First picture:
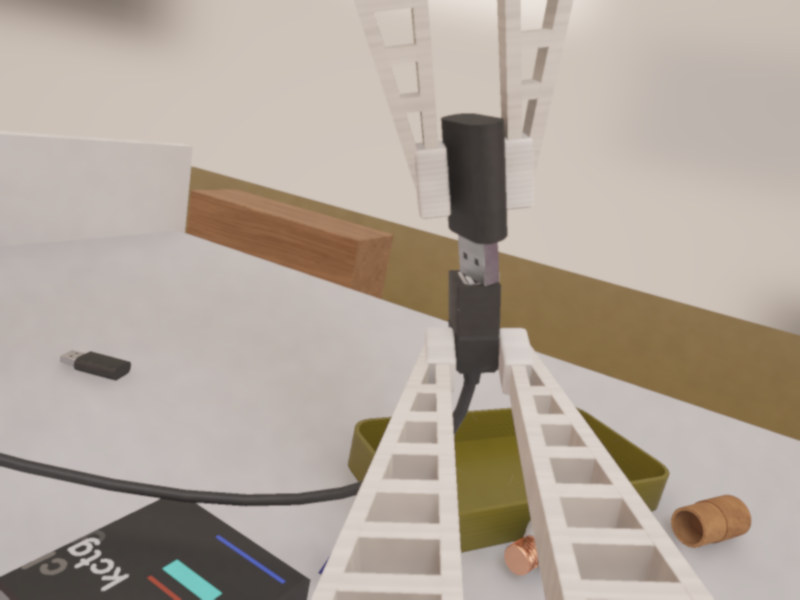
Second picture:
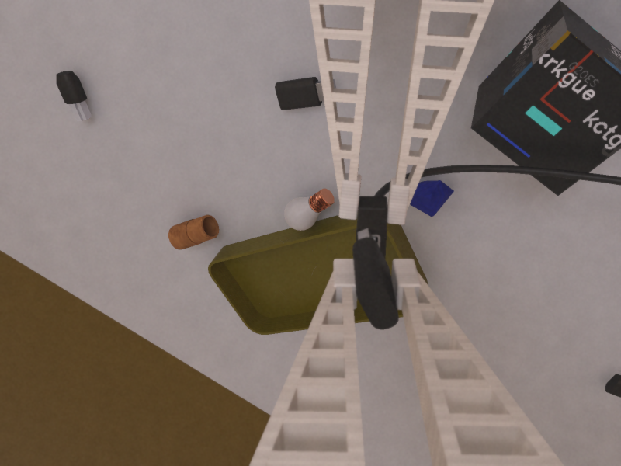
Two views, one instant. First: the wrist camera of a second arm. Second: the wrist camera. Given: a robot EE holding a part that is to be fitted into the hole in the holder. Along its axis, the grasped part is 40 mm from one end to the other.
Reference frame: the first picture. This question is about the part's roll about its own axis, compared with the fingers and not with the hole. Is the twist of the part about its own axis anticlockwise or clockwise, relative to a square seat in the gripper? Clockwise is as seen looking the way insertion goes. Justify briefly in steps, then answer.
Across its tip, its midline runs from [472, 279] to [486, 274]
Square in the fingers, that would run from [470, 278] to [488, 276]
So it's rolled about 25° anticlockwise
=> anticlockwise
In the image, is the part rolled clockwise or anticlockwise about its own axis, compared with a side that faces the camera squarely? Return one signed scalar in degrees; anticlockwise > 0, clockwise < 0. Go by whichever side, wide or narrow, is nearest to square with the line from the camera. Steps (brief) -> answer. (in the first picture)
Across its tip, its midline runs from [472, 279] to [486, 274]
Square to the camera, that would run from [470, 277] to [488, 276]
So it's rolled about 32° anticlockwise
=> 32
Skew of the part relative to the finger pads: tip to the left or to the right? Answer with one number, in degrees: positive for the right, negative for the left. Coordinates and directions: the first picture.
0
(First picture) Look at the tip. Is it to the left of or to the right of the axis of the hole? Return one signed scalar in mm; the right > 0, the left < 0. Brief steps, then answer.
Tip at [479, 277], hole at [473, 277]
Gap along the axis ≈ 1.1 mm
Pushed straight in, it lands at [479, 281]
Its miss has a component of 5.8 px to the right
Scale that way ≈ 3.84 px/mm
Offset = 5.8 / 3.84 = 1.5 mm
=> 1.5
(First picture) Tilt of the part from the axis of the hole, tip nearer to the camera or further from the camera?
further
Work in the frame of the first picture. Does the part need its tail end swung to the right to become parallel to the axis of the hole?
yes
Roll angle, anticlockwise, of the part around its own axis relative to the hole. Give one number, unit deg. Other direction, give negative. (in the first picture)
24
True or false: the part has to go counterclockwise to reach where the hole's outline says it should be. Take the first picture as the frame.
False.
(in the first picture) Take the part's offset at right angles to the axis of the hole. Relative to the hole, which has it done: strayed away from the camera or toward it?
toward
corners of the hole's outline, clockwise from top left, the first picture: [461, 272], [479, 272], [487, 283], [467, 283]
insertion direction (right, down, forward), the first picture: [0.02, 0.96, 0.28]
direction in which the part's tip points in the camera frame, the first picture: [0.10, 0.90, 0.43]
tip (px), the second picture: [368, 242]
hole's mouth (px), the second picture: [371, 249]
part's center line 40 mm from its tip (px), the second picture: [377, 306]
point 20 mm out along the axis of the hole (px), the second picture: [369, 284]
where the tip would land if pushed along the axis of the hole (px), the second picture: [368, 240]
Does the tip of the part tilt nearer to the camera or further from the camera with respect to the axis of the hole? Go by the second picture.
further
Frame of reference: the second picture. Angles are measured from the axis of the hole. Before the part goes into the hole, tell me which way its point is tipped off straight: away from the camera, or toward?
Away
